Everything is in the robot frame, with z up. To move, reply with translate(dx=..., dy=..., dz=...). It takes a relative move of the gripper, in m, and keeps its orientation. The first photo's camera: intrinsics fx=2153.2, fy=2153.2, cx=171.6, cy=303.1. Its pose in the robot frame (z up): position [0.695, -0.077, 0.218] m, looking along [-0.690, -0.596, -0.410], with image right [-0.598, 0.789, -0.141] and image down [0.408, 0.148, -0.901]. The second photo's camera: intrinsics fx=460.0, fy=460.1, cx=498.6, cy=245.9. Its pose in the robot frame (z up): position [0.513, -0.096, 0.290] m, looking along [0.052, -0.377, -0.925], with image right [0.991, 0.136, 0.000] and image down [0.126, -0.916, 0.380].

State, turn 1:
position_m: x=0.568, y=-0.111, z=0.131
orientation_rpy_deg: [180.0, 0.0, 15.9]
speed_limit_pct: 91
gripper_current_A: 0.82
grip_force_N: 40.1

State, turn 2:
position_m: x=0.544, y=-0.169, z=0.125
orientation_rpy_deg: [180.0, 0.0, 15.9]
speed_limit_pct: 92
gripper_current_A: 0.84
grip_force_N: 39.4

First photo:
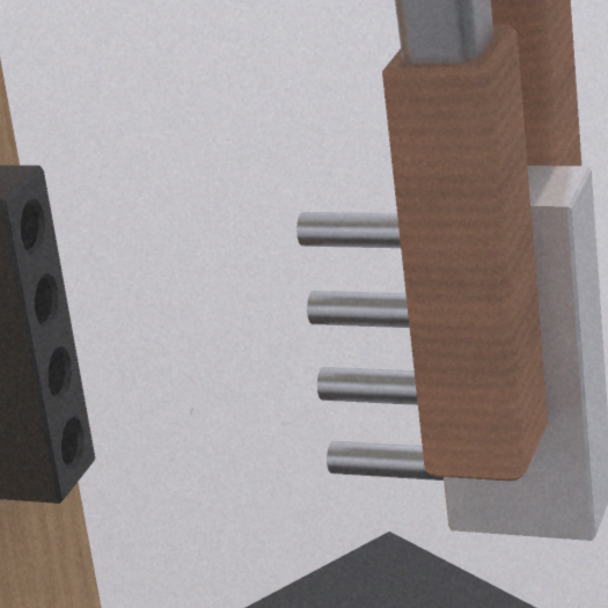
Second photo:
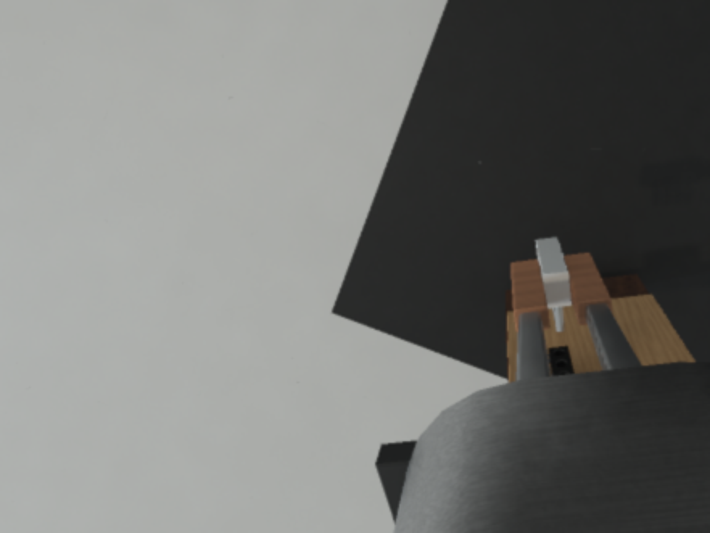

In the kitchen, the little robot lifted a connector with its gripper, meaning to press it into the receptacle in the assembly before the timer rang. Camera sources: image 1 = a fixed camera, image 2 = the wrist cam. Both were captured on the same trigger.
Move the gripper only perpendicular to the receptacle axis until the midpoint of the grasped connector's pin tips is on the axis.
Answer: translate(dx=0.000, dy=0.000, dz=0.000)
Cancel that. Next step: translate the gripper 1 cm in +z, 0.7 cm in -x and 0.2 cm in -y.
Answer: translate(dx=-0.007, dy=-0.002, dz=0.010)
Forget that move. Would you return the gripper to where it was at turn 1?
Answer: translate(dx=0.024, dy=0.058, dz=0.006)
